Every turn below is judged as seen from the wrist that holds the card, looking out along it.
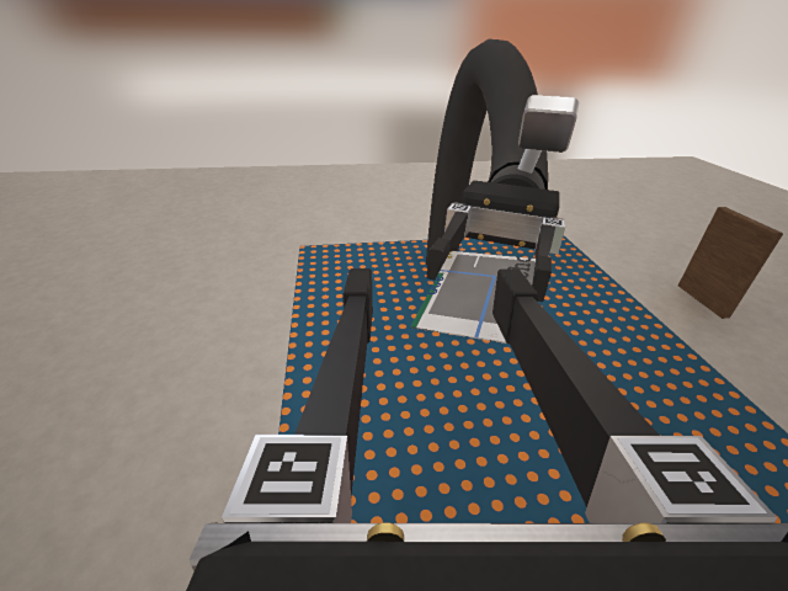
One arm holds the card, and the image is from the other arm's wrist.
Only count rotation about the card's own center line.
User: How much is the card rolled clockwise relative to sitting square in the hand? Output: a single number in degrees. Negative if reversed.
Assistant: 6
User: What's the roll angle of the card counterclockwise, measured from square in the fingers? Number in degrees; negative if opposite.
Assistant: -6
